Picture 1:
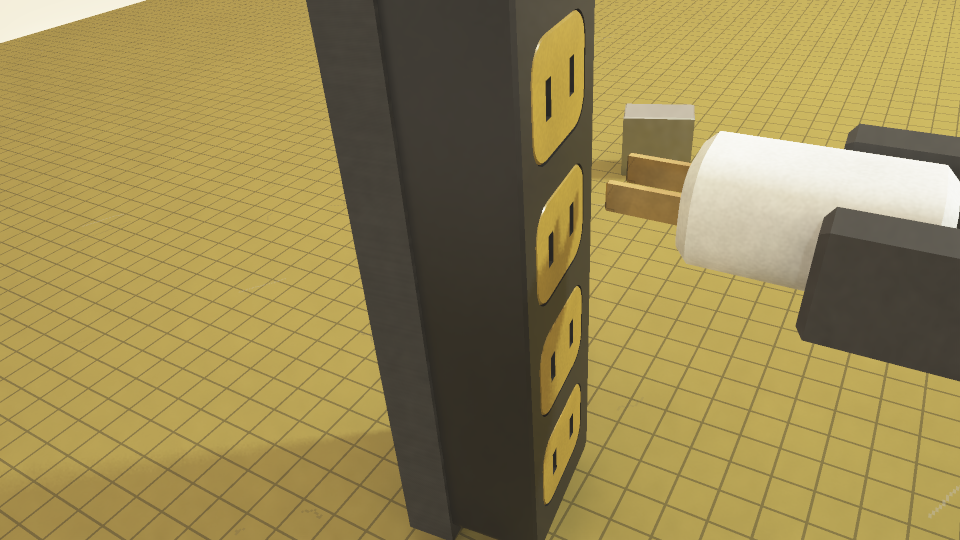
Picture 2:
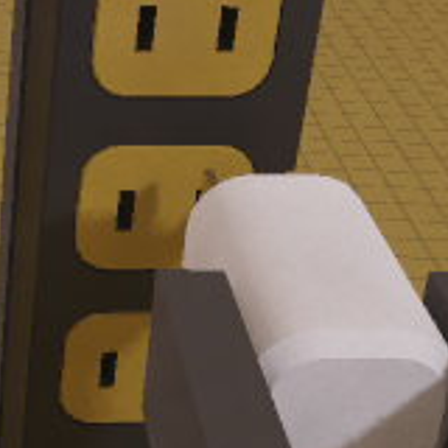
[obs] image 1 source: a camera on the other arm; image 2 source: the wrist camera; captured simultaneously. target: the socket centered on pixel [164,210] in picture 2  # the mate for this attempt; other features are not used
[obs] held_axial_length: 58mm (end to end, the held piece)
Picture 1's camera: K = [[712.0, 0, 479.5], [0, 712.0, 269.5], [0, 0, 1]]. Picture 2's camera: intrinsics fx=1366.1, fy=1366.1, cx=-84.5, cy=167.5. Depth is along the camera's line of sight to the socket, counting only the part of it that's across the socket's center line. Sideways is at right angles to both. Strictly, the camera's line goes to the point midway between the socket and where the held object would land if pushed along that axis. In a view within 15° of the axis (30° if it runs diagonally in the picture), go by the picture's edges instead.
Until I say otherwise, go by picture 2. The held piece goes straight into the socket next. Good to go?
Not yet. Tilt the held piece's tail end 4° to the right, pivoting on its tip. Move the held piece 13.1 mm to the left and 1.9 mm further from the camera. Then guide it straight in.

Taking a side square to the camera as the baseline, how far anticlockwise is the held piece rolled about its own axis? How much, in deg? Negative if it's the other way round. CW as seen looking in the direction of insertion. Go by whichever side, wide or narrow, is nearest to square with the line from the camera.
-27

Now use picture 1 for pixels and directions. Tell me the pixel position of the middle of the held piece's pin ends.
(617, 180)

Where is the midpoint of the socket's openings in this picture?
(561, 233)

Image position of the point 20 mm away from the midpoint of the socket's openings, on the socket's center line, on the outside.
(658, 250)

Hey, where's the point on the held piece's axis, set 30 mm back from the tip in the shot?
(769, 209)

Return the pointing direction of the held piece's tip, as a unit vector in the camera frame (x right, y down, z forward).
[-0.88, -0.24, 0.42]

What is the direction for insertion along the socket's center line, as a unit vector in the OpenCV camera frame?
[-0.91, -0.18, 0.38]

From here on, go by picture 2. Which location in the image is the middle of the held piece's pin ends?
(246, 186)

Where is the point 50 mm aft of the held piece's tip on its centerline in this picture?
(333, 379)

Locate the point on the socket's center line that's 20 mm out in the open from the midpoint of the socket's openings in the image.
(194, 272)

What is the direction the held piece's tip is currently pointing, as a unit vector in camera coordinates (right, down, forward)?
[0.00, -0.46, 0.89]

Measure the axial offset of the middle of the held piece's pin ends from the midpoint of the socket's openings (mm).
8.6 mm

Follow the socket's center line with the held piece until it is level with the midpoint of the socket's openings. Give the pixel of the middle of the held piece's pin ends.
(231, 162)

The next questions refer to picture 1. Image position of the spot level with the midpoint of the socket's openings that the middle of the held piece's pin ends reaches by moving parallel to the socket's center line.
(577, 175)
